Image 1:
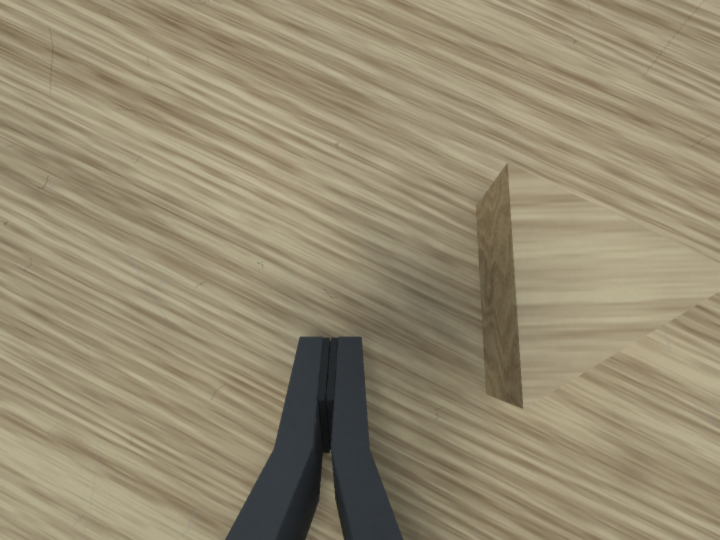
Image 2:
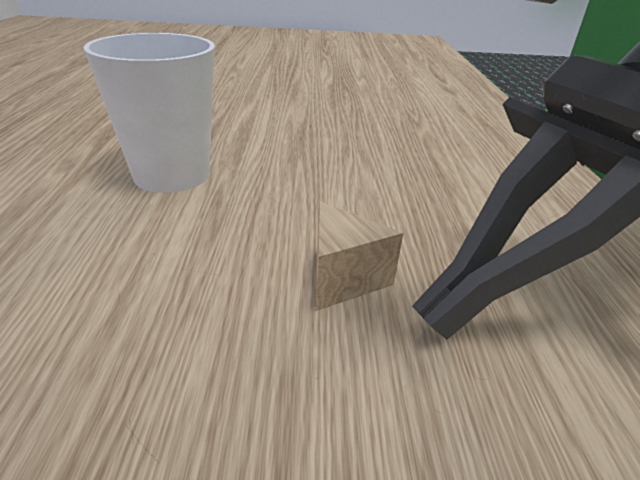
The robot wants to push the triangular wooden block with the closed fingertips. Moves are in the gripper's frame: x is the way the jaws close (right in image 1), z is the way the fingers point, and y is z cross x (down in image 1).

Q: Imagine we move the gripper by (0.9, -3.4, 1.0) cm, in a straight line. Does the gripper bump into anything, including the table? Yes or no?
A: No
